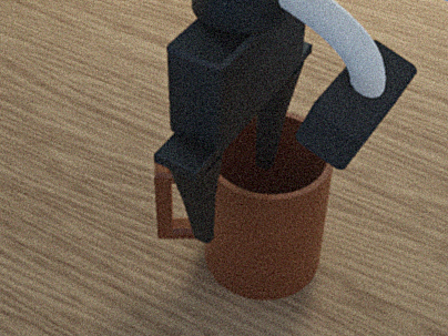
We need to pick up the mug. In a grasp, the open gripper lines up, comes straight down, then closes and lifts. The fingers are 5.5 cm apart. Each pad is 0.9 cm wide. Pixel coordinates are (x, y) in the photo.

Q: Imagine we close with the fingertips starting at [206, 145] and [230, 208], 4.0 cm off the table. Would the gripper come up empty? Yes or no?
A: No
